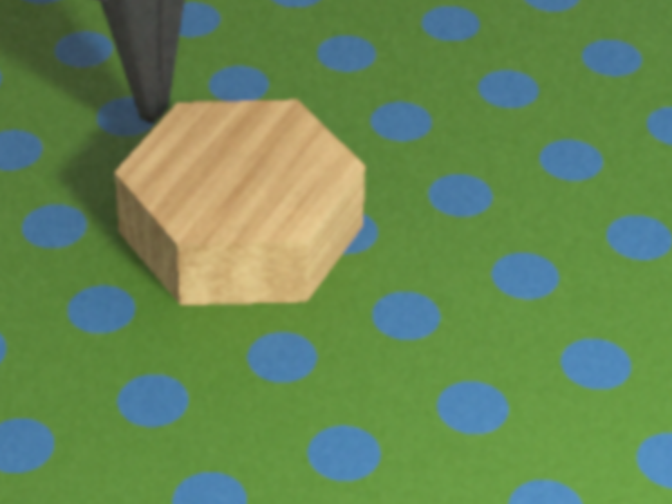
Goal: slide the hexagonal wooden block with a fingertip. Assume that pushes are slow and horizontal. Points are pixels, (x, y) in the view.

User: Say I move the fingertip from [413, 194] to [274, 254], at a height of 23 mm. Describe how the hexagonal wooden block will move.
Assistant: It slides, and turns clockwise by about 20° (seen from above).
